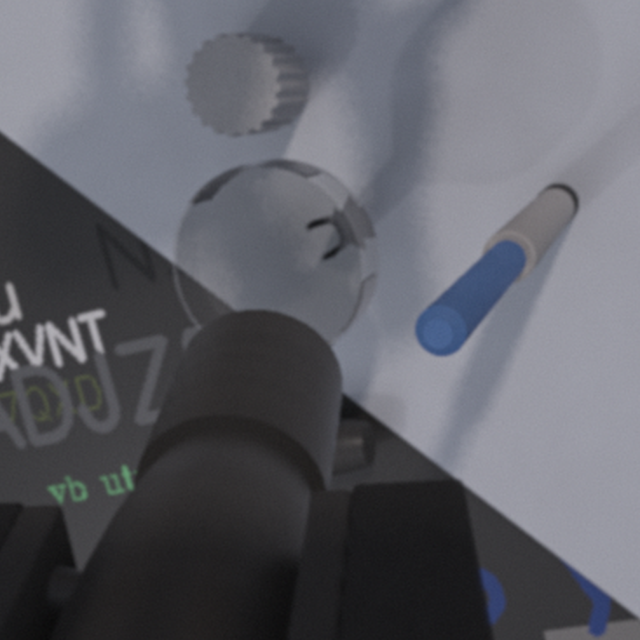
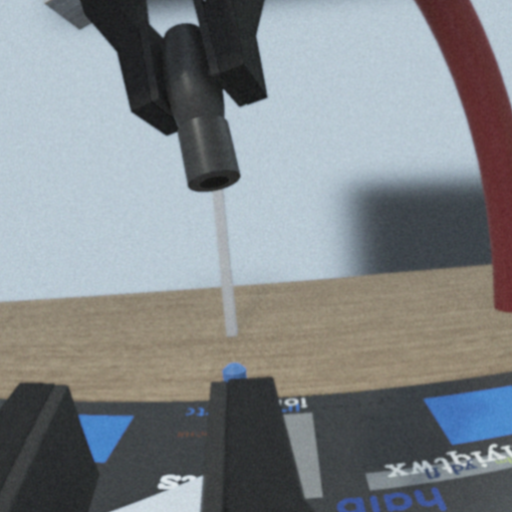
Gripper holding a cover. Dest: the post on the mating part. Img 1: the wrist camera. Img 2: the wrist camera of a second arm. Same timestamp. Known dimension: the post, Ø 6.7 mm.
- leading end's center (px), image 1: (261, 379)
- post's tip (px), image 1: (438, 333)
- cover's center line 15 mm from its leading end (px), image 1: (230, 495)
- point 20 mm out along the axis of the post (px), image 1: (397, 377)
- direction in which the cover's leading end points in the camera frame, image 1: [0.03, -0.40, 0.92]
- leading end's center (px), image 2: (214, 182)
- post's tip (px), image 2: (233, 365)
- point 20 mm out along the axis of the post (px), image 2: (226, 296)
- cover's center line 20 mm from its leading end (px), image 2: (199, 112)
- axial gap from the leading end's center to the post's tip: 51 mm
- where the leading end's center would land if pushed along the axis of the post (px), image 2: (234, 377)
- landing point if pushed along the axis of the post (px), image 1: (412, 267)
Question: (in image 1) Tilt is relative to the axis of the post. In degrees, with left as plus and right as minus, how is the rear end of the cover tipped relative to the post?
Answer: -13°
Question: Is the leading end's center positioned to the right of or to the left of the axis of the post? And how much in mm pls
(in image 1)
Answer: 3 mm left
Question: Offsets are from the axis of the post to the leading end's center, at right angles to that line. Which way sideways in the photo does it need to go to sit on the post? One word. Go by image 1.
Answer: right
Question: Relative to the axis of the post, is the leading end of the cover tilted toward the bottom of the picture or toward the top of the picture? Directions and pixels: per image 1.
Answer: up
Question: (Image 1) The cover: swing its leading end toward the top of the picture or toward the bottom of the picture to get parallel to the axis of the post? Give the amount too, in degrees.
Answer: 15° down
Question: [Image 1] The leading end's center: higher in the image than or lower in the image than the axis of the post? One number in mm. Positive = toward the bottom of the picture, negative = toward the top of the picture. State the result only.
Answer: -8
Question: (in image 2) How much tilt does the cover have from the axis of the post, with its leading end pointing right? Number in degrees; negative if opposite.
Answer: 6
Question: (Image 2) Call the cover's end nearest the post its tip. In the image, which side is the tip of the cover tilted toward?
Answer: Right
